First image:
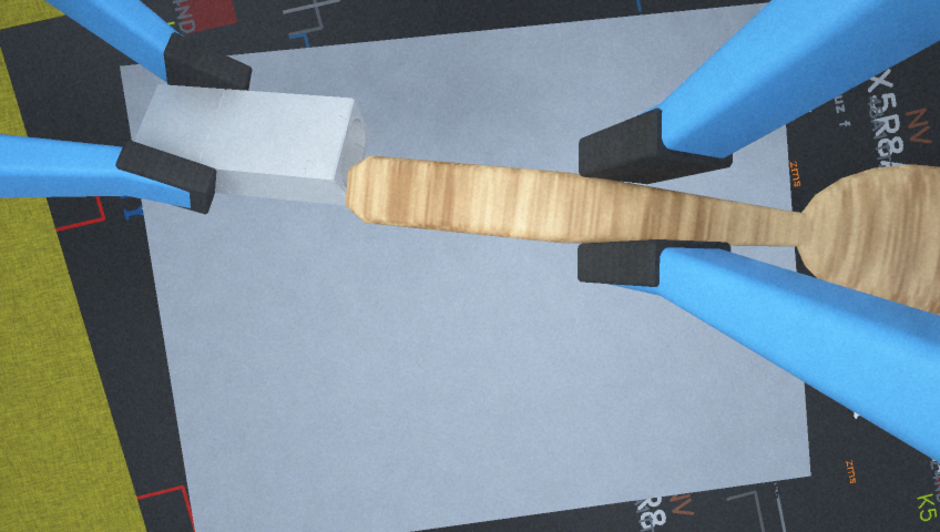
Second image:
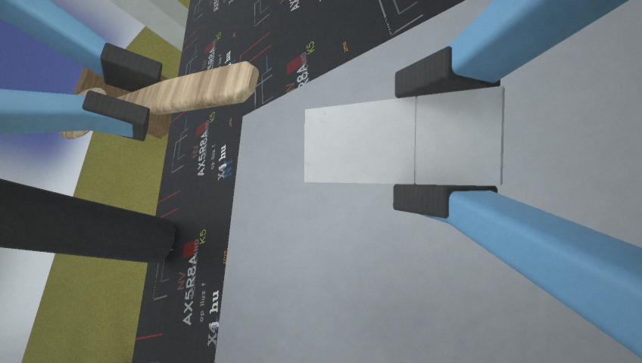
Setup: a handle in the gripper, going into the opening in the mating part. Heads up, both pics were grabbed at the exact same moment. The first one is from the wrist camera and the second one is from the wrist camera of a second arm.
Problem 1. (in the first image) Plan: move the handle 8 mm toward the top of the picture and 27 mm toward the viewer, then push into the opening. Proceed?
Not yet. That move goes the wrong way. Roll the handle 18° clockwise, as seen from its tail end. Shift the handle 8 mm toward the top of the picture and 27 mm away from the viewer. Then guide it straight in.
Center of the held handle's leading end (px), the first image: (349, 187)
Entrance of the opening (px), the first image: (353, 154)
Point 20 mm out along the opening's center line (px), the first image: (425, 160)
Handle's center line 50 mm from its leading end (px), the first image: (590, 210)
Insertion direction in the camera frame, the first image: [-0.99, -0.11, 0.10]
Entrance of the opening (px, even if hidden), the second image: (314, 148)
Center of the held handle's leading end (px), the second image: (253, 79)
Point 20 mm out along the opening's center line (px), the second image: (270, 150)
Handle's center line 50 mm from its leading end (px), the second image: (155, 98)
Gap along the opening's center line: 11 mm
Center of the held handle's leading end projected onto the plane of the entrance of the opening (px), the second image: (281, 74)
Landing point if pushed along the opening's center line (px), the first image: (301, 183)
